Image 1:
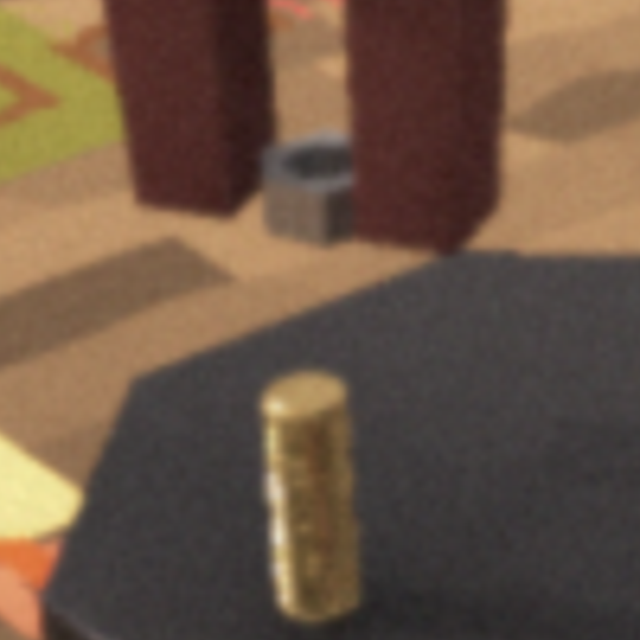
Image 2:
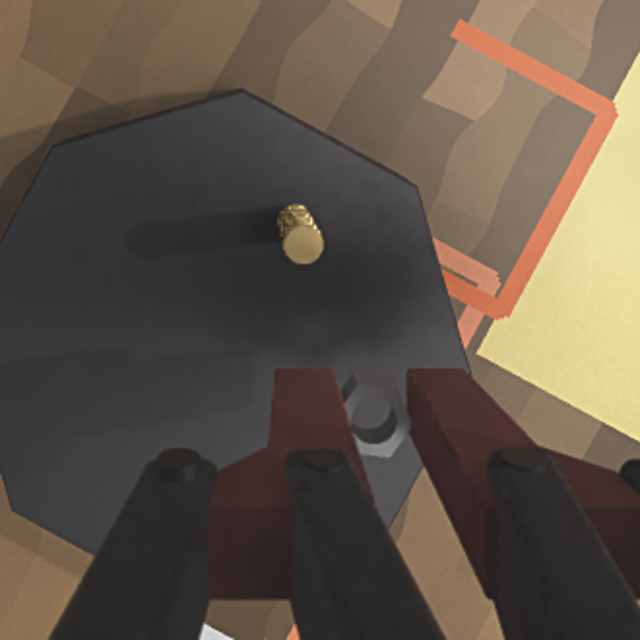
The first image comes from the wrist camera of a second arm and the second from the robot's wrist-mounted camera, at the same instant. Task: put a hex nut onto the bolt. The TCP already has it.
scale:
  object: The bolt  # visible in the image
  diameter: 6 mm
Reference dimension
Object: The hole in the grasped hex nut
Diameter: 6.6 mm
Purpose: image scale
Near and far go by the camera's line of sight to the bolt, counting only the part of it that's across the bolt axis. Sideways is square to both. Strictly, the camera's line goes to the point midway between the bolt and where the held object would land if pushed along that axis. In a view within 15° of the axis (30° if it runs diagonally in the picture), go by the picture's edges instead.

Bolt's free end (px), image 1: (305, 392)
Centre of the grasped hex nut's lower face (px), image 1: (328, 218)
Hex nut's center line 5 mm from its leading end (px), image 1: (324, 162)
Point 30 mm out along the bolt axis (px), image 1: (279, 23)
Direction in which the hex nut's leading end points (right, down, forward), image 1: [-0.02, 0.90, 0.43]
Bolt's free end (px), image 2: (303, 244)
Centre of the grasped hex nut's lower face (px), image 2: (368, 406)
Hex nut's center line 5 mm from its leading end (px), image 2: (373, 420)
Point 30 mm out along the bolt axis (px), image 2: (325, 301)
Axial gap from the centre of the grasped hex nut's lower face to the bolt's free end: 1.5 mm
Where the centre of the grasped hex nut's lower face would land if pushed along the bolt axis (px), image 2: (366, 402)
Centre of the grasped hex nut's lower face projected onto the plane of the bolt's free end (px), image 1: (329, 235)
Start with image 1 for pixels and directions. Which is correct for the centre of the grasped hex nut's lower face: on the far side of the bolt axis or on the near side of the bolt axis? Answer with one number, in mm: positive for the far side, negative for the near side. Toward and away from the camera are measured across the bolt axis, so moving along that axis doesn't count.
24.8
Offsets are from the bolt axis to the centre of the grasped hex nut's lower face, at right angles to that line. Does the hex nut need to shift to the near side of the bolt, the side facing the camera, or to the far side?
near
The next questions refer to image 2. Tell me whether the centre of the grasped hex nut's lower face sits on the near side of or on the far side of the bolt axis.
Far side
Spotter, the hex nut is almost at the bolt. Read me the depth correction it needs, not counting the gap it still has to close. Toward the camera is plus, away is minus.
+25.0 mm
